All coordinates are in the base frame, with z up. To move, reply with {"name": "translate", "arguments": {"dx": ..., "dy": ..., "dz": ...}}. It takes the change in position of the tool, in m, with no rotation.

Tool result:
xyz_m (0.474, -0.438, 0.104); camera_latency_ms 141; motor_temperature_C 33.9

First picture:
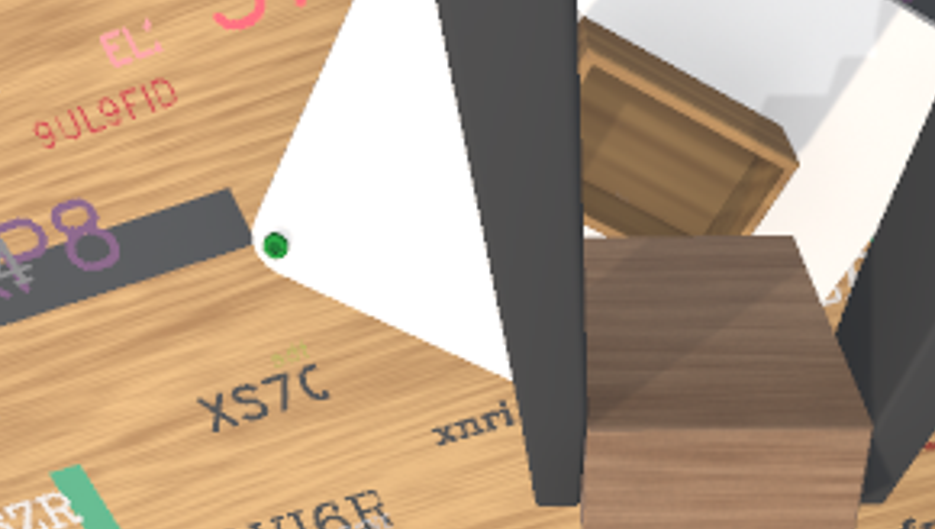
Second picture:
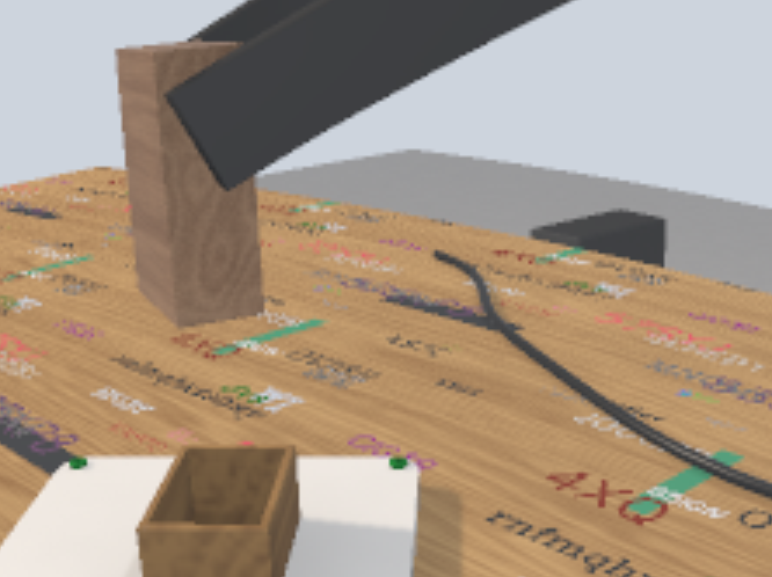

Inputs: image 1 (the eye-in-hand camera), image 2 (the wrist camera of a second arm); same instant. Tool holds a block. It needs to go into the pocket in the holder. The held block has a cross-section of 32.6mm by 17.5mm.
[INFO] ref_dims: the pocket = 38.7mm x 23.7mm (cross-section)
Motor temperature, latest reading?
33.9 C
